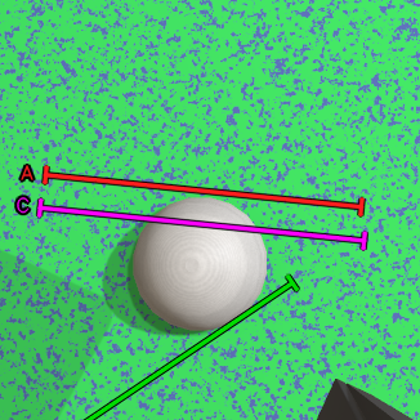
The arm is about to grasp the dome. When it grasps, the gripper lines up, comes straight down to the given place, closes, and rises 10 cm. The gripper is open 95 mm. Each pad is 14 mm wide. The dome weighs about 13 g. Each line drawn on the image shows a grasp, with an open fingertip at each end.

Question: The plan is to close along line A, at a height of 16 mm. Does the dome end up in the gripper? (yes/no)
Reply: no
